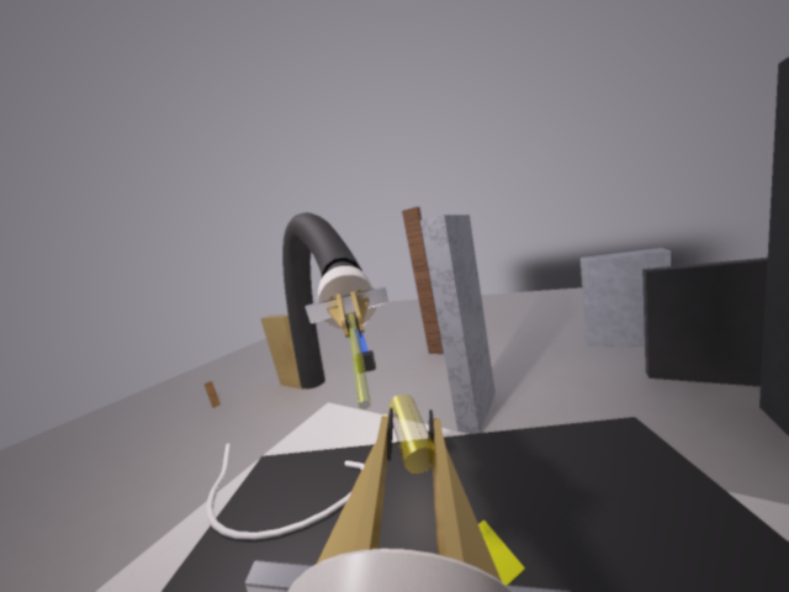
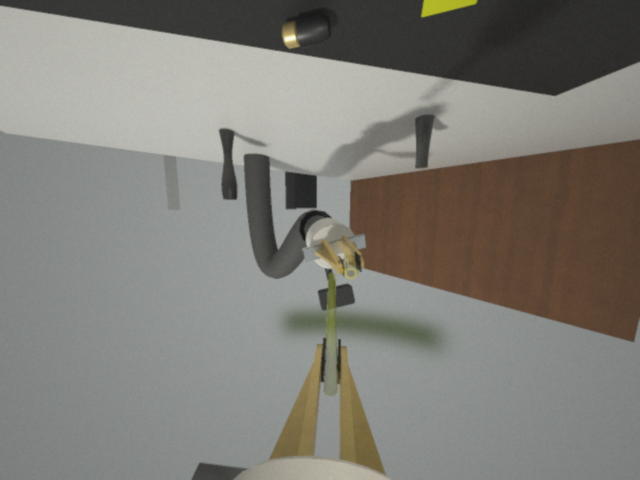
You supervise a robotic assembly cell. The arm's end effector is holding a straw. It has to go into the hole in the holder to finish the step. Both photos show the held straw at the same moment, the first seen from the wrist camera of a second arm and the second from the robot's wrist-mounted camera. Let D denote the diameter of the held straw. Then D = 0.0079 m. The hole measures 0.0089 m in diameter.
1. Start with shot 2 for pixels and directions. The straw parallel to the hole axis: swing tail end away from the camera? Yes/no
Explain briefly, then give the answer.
Tip at (332, 275)
50 mm back along its center line: (331, 306)
If it were straight, that would be at (330, 303)
The difference has a component of 2.4 px away from the camera
At about 0.97 px/mm, that's 2.4 / 0.97 = 2.5 mm
Its tail end leans asin(2.5 / 50) = 3° that way, so its tip points toward the camera
Answer: No
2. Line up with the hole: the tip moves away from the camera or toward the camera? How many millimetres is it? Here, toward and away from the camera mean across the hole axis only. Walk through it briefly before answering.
Shot 2: tip at (332, 275), hole at (350, 273)
Shot 1: tip at (364, 405), hole at (401, 404)
Let g be the gap along the axis, d the offset away from shot 2's camera, and s the offset to the right in shot 2
s ≈ -20.9 mm
In shot 2 it looks 0.4 mm out along the axis: 0.48 g + 0.88 d + 0.08 s = 0.4
In shot 1 it looks 7.8 mm out along the axis: 0.7 g + 0.7 d - 0.12 s = 7.8
Solving: g = 11.5 mm, d = -3.9 mm
Answer: 3.9 mm away
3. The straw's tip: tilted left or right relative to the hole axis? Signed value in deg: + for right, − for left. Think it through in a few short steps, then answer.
Tip at (332, 275)
50 mm back along its center line: (331, 306)
If it were straight, that would be at (330, 303)
The difference has a component of 1.1 px right
At about 1.15 px/mm, that's 1.1 / 1.15 = 1.0 mm
Its tail end leans asin(1.0 / 50) = 1° that way, so its tip points left
Answer: -1
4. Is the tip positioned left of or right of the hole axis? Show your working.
Tip at (332, 275), hole at (350, 273)
Gap along the axis ≈ 11.6 mm
Pushed straight in, it lands at (332, 270)
Its miss has a component of 18.5 px left
Scale that way ≈ 0.88 px/mm
Offset = 18.5 / 0.88 = 21.0 mm
Answer: Left
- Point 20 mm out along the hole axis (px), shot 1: (393, 383)
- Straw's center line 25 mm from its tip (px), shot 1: (360, 378)
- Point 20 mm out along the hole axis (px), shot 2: (352, 282)
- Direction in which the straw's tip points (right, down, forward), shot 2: [0.06, -0.38, 0.92]
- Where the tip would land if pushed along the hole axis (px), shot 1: (367, 419)
